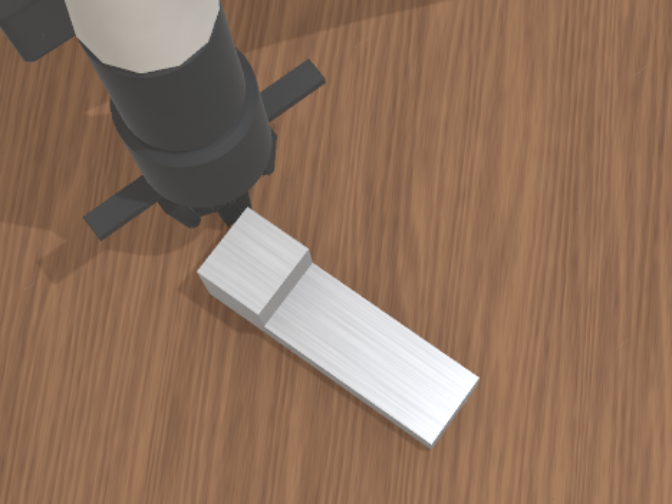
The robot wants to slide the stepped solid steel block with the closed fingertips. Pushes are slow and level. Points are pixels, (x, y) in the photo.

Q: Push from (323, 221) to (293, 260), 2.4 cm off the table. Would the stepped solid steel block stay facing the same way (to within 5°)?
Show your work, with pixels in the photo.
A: In the photo, it goes mostly down.
The center of mass is at (318, 316). Projected to the push's height, it's at (317, 311).
The push's line passes left of the center of mass.
Pushing down, left of the center of mass, turns it counterclockwise.
Answer: No.
